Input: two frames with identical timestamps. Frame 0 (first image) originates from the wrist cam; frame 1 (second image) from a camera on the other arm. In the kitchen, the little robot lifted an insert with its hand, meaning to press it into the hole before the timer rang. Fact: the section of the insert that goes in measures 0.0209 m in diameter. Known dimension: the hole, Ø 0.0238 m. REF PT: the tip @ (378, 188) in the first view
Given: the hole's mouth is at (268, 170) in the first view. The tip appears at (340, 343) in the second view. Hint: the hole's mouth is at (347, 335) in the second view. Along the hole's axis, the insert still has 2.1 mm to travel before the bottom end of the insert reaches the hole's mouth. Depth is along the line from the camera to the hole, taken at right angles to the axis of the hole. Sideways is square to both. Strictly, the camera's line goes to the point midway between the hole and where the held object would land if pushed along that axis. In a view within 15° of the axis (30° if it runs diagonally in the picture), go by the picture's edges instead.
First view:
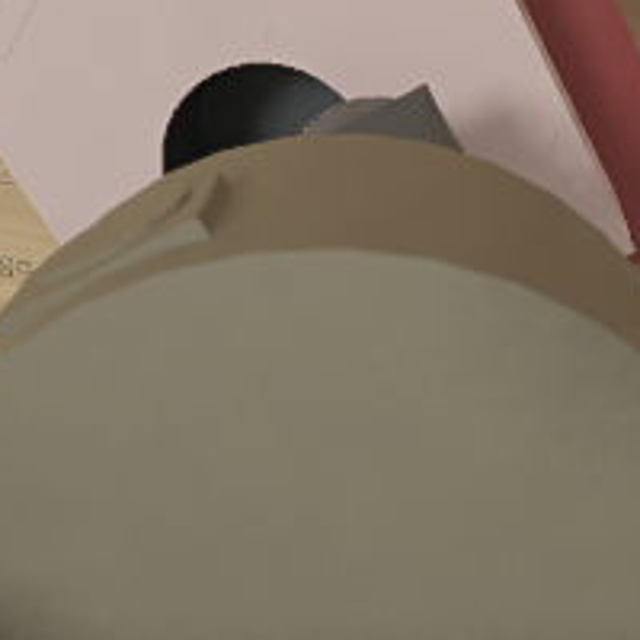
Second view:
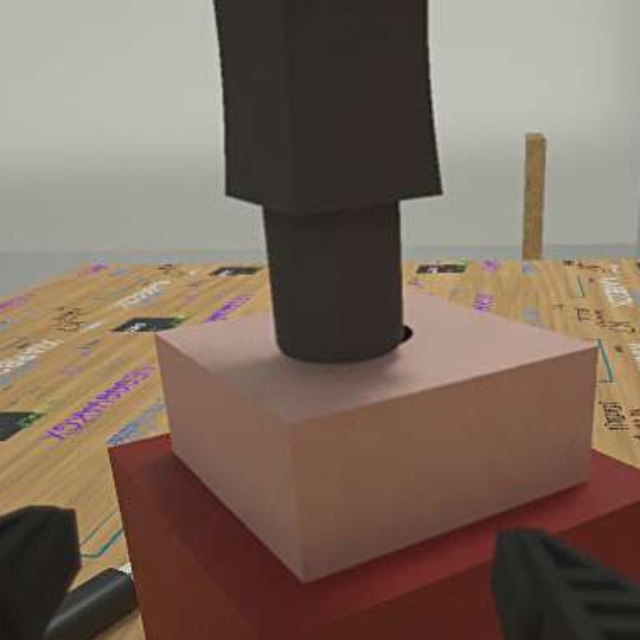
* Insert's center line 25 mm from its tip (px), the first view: (372, 261)
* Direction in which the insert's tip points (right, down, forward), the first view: [-0.07, -0.44, 0.90]
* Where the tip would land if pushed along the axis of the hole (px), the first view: (379, 183)
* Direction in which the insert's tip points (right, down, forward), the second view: [0.04, 0.89, 0.45]
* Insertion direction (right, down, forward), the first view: [-0.03, -0.44, 0.90]

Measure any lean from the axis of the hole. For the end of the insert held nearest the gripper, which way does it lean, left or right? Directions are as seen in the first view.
right

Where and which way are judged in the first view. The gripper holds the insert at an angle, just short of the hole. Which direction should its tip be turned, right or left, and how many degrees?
Right, 2 degrees
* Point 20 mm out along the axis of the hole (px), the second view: (340, 219)
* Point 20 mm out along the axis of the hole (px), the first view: (240, 223)
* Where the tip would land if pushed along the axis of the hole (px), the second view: (341, 355)

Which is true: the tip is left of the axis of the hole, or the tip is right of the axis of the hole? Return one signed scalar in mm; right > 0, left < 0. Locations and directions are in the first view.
11.9

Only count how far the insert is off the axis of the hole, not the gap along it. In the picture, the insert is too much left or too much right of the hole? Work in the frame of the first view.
Too much right
